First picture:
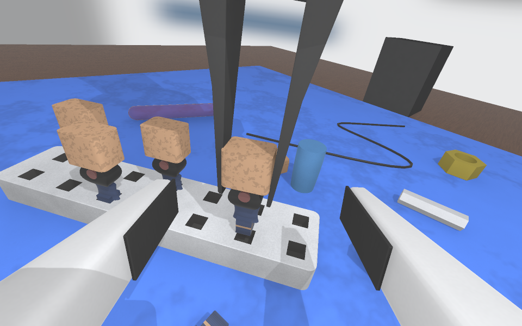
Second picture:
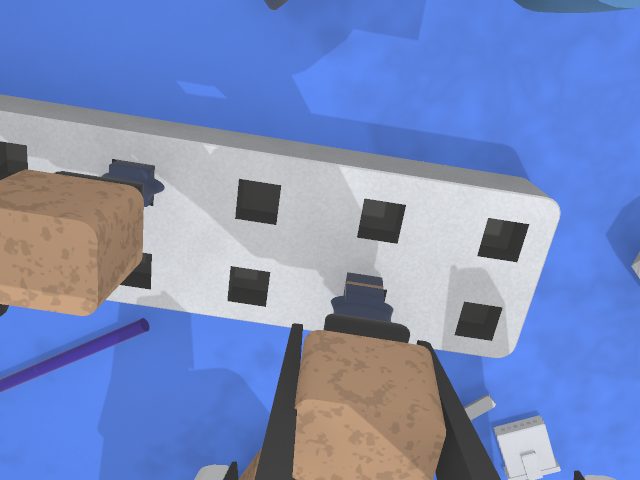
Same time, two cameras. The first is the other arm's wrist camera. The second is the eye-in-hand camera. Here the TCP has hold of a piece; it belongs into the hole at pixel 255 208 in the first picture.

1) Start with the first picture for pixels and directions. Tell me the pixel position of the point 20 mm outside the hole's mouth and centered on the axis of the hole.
[258, 184]

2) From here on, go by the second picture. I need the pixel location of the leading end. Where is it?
[361, 289]

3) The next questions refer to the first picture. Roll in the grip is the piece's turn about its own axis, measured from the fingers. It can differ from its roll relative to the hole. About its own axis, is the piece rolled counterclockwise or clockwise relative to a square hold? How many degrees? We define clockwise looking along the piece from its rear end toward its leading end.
counterclockwise, 1 degree

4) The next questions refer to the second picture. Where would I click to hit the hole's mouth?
[381, 221]

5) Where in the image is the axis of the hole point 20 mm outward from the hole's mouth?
[388, 254]

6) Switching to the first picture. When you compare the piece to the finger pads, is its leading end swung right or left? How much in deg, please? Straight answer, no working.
right, 3 degrees

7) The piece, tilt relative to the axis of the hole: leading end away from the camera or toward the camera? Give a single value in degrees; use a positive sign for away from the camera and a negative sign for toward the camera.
0

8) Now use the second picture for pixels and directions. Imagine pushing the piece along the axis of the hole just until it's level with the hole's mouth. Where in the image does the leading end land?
[361, 289]

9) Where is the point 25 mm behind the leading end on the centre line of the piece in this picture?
[362, 345]

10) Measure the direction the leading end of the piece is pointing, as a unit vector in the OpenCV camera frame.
[0.06, -0.38, 0.92]

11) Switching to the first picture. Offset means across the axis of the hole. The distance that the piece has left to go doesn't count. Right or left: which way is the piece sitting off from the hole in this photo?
left

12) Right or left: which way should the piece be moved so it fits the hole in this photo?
right

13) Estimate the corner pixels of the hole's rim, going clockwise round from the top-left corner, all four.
[250, 201], [264, 205], [261, 215], [245, 211]

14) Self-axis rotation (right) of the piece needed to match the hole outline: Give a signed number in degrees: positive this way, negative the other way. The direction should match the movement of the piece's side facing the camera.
-1

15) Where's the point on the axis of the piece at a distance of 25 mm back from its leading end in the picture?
[247, 195]

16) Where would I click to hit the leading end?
[245, 228]

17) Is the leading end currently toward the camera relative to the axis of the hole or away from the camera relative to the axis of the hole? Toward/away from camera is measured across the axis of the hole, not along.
toward

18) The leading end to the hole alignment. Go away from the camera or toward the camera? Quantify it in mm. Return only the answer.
away, 17.6 mm

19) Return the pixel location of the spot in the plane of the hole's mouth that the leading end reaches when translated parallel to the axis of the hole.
[245, 229]

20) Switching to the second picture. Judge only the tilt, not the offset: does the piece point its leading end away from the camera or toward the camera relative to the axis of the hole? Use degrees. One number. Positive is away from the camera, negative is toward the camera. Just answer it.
0

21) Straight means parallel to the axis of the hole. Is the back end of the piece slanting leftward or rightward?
It slants leftward.

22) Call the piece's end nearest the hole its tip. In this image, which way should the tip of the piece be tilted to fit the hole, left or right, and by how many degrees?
Left, 2 degrees

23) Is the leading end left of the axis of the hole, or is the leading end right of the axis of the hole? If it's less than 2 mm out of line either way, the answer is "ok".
left
